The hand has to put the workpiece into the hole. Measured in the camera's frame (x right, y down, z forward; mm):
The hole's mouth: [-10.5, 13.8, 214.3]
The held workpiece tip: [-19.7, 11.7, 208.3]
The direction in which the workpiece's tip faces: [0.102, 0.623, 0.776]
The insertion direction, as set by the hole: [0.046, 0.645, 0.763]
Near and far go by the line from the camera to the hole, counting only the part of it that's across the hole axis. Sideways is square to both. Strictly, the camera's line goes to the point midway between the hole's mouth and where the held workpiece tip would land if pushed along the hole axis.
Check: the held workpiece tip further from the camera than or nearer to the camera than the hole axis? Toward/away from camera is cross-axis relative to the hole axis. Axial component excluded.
nearer

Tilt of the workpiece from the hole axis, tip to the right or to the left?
right

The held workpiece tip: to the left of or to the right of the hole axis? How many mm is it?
left, 9.1 mm

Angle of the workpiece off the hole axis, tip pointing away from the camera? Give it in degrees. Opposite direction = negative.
1
